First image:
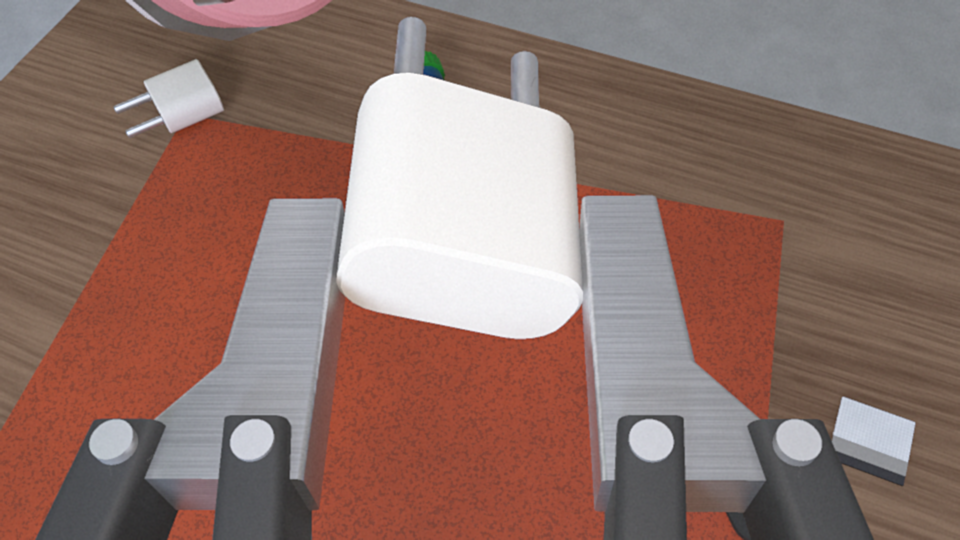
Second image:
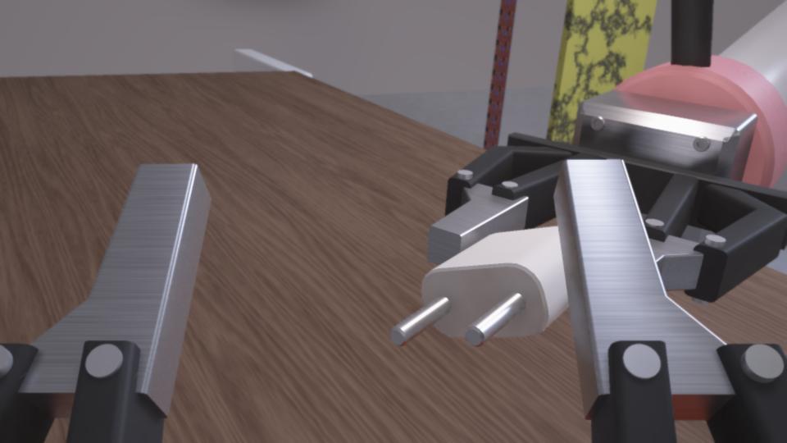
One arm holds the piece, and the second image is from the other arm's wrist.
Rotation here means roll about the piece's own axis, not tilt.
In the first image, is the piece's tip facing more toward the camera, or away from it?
Away
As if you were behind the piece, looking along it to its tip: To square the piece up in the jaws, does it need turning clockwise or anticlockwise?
Anticlockwise
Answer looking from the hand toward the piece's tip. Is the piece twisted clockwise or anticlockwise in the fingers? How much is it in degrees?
22.4° clockwise
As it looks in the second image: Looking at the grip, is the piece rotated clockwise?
No
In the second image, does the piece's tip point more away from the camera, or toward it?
Toward
